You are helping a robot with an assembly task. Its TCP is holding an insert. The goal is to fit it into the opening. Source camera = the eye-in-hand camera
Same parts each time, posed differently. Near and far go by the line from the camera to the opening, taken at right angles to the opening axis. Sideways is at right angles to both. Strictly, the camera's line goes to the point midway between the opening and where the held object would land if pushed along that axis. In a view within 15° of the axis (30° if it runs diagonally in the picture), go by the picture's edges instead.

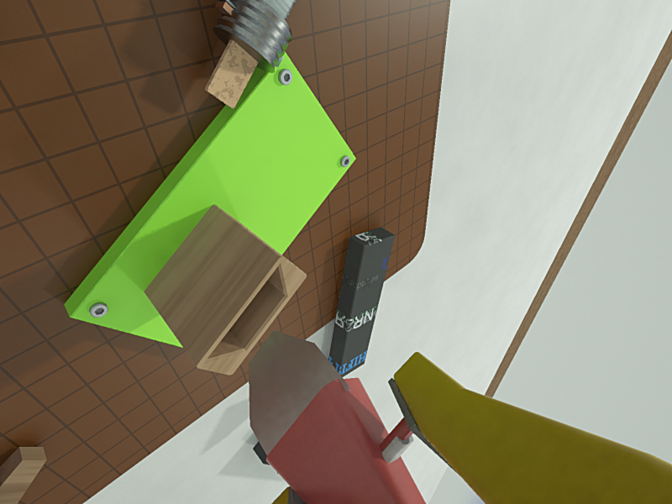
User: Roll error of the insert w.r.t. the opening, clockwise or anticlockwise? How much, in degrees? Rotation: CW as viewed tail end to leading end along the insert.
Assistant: anticlockwise, 11°
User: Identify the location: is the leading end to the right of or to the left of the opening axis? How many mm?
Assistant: left, 3.5 mm
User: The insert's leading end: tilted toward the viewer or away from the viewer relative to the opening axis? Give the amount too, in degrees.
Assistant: toward, 5°
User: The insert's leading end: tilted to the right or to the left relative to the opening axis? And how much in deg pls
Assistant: right, 6°
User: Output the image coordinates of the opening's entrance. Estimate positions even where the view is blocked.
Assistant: [255, 318]
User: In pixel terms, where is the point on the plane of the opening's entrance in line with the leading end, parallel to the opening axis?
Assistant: [241, 321]

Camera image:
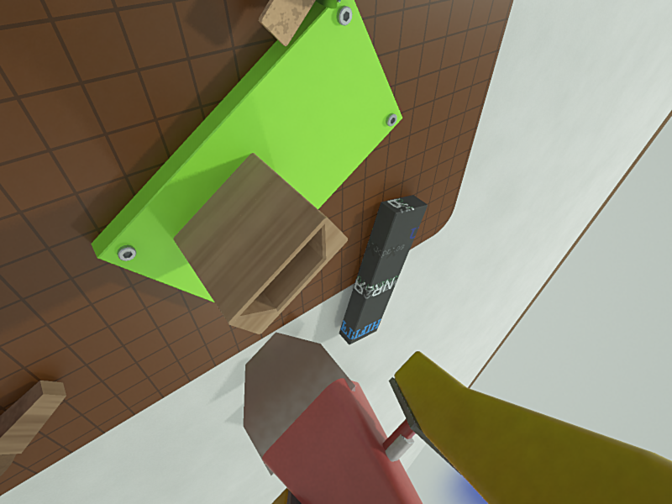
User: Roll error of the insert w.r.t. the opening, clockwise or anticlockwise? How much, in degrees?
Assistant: clockwise, 1°
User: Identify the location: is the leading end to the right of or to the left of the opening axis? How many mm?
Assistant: left, 17.5 mm
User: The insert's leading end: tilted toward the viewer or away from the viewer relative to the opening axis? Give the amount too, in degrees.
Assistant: 0°
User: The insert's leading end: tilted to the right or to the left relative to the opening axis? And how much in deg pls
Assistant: 0°
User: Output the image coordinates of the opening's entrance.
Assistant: [291, 279]
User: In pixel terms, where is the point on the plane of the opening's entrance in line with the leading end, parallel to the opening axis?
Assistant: [248, 326]

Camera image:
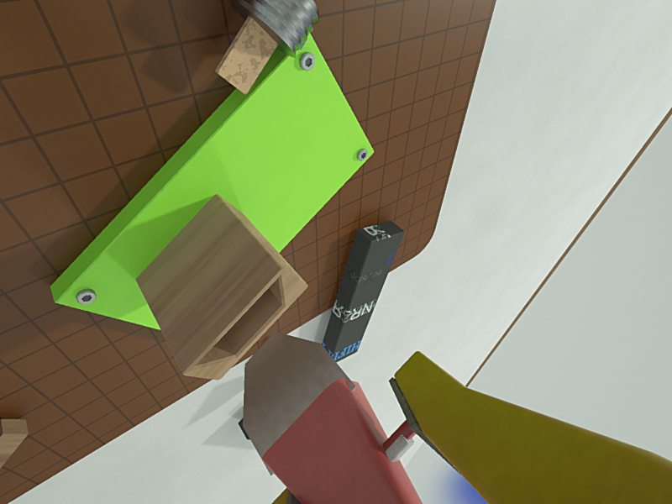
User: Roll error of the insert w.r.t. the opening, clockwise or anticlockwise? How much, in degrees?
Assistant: 0°
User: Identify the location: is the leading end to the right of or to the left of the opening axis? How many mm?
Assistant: 0.0 mm
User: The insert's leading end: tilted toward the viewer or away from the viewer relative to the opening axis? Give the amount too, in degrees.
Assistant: 0°
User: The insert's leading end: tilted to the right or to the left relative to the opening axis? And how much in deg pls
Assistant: 0°
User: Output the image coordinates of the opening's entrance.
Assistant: [248, 327]
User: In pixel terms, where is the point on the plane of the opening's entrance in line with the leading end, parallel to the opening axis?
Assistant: [248, 327]

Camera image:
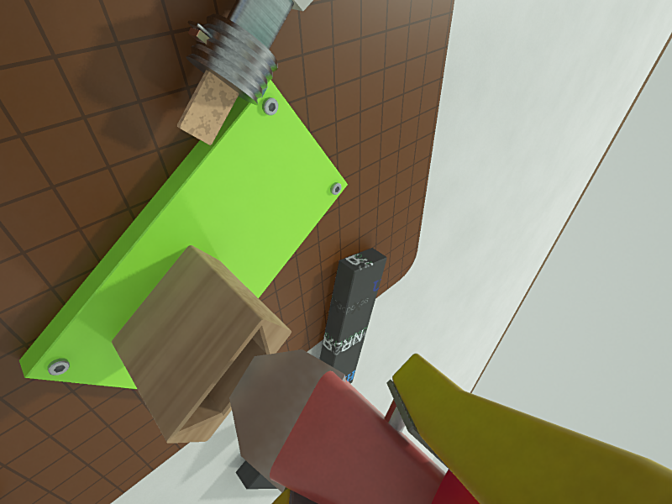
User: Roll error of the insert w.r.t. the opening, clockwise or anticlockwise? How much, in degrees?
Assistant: clockwise, 6°
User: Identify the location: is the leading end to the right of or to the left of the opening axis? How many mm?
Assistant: right, 3.2 mm
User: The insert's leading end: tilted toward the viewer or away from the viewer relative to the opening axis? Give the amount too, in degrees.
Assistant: away, 5°
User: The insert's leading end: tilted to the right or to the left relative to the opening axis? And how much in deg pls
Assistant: left, 12°
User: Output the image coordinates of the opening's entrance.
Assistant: [233, 383]
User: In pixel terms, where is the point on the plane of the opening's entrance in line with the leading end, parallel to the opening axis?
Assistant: [241, 373]

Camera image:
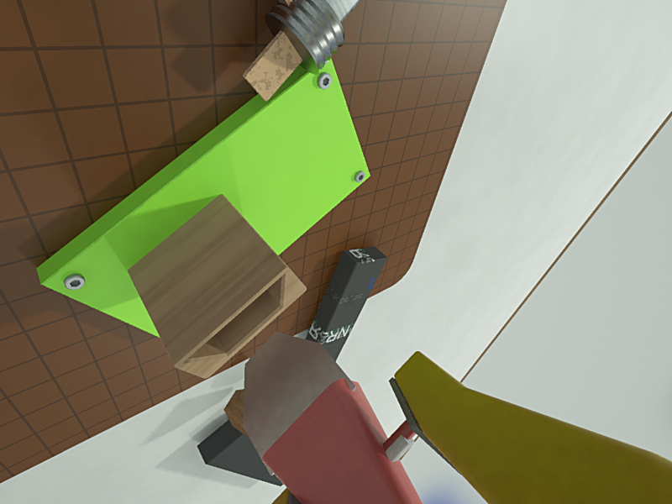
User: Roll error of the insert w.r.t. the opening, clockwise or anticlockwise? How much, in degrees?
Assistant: anticlockwise, 9°
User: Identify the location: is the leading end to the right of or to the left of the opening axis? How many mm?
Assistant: right, 0.2 mm
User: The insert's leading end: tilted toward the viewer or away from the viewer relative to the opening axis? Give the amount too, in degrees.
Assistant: 0°
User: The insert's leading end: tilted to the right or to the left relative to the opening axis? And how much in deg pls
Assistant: 0°
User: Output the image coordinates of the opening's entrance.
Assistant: [245, 324]
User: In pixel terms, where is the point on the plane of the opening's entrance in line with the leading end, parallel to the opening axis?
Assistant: [247, 326]

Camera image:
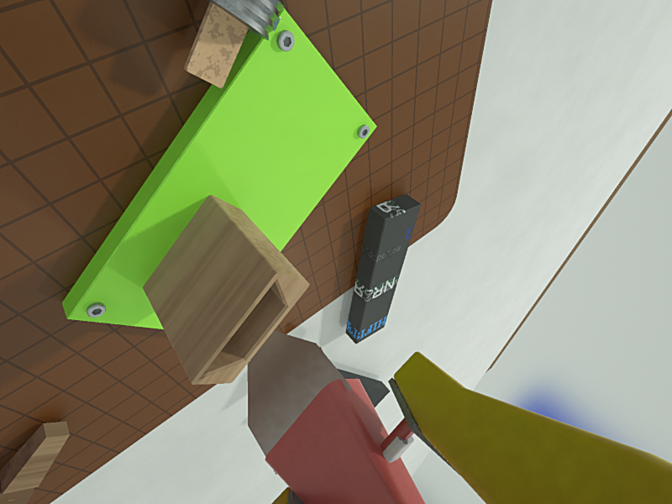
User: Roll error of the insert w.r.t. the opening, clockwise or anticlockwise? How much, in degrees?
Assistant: 0°
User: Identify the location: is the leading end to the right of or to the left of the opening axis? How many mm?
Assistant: right, 0.3 mm
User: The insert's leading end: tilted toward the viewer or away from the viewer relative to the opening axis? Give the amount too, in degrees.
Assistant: 0°
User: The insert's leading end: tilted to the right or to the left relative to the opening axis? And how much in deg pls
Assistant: 0°
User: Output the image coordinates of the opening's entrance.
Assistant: [252, 332]
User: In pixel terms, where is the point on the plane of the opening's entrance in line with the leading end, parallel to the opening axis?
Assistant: [254, 332]

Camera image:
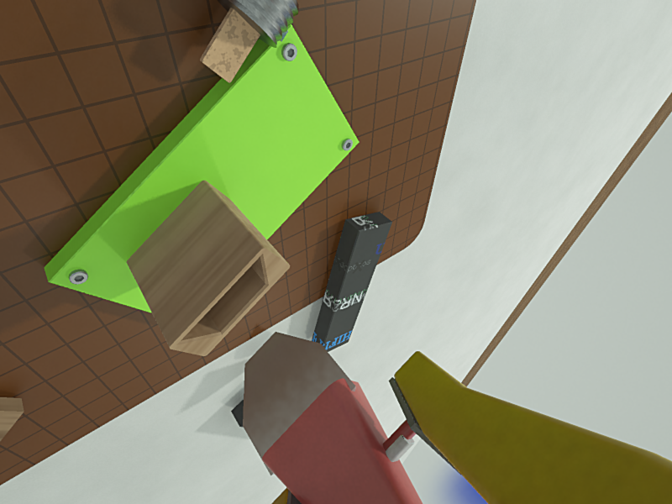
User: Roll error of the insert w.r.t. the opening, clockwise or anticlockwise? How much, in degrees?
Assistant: 0°
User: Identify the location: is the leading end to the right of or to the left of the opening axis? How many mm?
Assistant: 0.0 mm
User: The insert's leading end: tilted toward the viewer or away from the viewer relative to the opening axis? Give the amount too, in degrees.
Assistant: 0°
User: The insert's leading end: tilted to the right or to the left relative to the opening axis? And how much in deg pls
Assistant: 0°
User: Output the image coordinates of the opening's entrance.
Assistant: [233, 305]
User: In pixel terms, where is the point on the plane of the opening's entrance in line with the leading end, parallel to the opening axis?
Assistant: [233, 305]

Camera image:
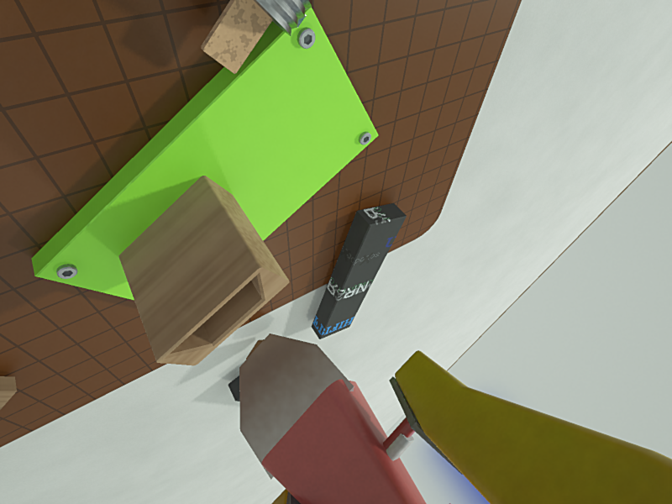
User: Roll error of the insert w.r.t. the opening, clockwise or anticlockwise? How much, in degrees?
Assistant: clockwise, 2°
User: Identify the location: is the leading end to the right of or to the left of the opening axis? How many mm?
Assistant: right, 3.8 mm
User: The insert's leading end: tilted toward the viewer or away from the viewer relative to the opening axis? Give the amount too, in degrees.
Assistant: away, 5°
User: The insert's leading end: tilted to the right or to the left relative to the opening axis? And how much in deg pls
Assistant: left, 8°
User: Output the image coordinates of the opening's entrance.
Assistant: [225, 320]
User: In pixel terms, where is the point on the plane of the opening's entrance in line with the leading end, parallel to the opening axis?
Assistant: [238, 314]
